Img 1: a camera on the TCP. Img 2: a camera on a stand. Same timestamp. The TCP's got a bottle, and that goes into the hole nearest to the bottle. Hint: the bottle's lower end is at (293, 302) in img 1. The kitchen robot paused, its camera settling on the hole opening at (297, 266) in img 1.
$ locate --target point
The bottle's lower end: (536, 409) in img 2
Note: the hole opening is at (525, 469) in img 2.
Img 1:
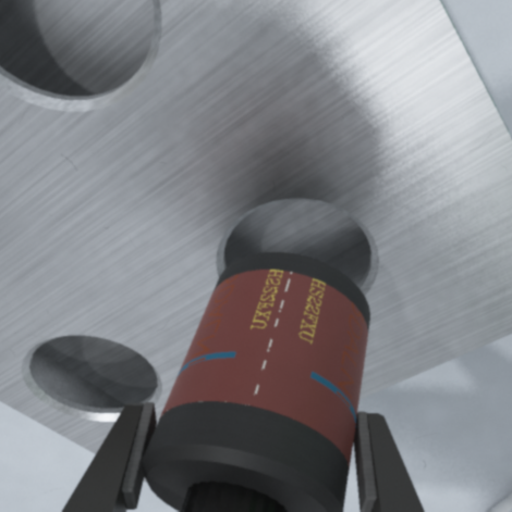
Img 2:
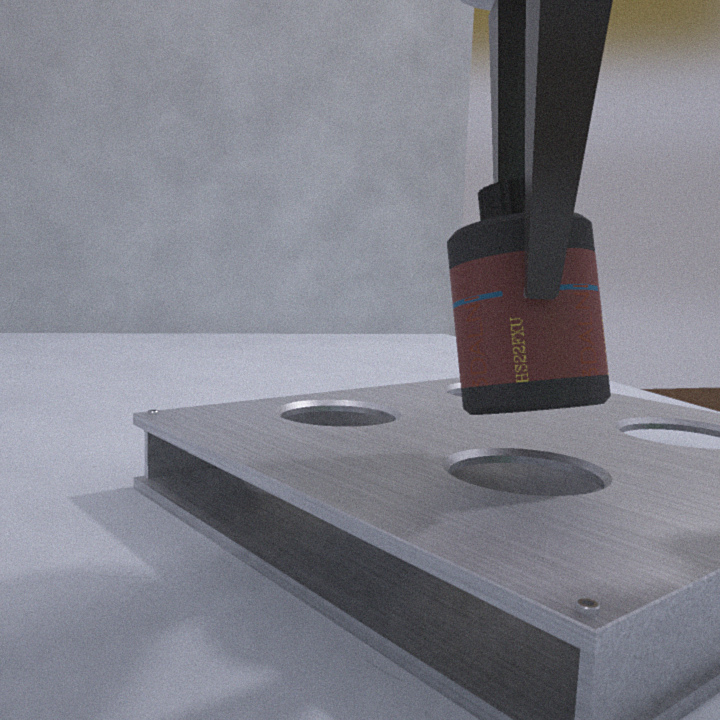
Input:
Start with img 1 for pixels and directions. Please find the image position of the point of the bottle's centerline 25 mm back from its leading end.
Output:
(271, 381)
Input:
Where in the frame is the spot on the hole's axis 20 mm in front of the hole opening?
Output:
(298, 314)
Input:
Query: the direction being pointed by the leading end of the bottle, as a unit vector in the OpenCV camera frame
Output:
[0.19, -0.69, 0.70]
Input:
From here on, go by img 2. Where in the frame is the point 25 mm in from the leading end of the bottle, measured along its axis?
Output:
(527, 324)
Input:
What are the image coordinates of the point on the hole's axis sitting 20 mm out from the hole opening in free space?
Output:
(529, 402)
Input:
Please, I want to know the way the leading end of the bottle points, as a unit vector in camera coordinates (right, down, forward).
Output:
[0.09, 0.99, -0.06]
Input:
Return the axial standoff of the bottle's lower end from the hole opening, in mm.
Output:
17.9
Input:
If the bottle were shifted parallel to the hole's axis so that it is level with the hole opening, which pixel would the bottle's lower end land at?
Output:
(531, 468)
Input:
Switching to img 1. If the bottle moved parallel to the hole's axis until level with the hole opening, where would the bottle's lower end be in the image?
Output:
(293, 261)
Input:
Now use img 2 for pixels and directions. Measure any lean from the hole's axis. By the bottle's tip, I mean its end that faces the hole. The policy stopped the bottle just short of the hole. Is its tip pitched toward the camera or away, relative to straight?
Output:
Its tip is pitched toward the camera.
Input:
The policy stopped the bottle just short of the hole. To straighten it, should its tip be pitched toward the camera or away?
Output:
Its tip should be pitched away from the camera.
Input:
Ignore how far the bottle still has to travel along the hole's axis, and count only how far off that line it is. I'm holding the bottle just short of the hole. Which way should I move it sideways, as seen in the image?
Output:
Left.
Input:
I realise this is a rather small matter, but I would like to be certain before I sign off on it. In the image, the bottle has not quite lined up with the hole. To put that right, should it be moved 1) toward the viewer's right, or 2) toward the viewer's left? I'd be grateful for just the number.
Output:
2
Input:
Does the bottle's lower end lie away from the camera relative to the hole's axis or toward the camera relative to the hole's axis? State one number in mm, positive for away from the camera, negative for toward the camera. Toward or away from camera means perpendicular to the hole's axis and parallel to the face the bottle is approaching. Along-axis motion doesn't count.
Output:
1.8
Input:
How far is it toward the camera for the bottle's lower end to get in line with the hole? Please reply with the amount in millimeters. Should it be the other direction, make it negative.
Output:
1.8
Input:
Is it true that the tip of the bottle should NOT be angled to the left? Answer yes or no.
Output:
no
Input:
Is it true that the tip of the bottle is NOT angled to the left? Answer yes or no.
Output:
yes
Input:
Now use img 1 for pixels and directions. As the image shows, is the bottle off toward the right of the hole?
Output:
No
